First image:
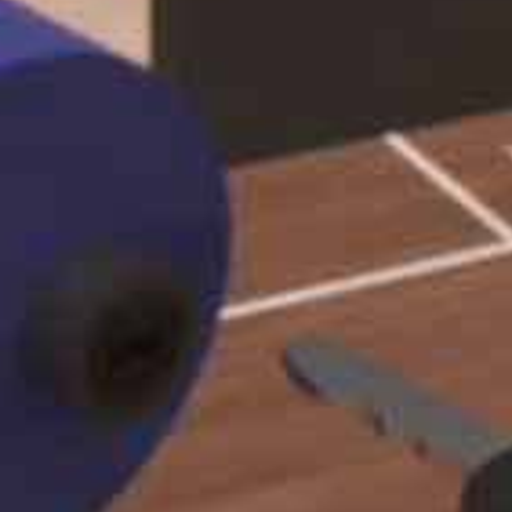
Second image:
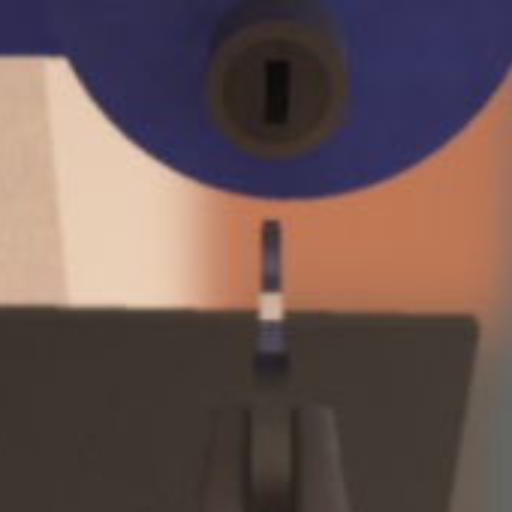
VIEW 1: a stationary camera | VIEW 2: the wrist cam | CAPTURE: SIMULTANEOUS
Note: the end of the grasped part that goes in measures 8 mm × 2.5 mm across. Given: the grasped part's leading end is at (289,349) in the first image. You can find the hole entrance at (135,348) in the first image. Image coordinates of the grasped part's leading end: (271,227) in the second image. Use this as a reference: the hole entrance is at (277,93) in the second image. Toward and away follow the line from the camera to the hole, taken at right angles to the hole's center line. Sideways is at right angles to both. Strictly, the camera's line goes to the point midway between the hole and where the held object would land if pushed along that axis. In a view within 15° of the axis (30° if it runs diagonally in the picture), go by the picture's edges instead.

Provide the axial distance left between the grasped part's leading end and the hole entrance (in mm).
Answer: 10.1 mm
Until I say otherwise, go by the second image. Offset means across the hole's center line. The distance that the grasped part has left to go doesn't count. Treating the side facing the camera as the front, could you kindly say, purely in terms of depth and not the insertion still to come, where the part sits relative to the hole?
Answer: Behind it
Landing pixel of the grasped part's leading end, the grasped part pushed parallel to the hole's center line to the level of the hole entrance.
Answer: (271,183)
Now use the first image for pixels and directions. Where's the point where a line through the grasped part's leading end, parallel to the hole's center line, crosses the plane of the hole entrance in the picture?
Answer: (226,312)
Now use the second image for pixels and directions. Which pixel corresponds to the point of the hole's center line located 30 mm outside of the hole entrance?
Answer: (278,237)
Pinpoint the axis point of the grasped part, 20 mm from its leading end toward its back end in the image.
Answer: (271,331)
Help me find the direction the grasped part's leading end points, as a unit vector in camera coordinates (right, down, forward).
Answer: [0.00, -0.78, 0.63]
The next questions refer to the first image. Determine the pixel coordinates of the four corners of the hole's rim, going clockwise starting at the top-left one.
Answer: (104,349), (166,322), (166,347), (103,375)
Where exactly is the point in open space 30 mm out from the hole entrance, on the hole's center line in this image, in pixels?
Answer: (332,472)
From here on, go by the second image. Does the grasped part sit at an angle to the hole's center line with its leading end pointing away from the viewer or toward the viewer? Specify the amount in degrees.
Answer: toward, 1°
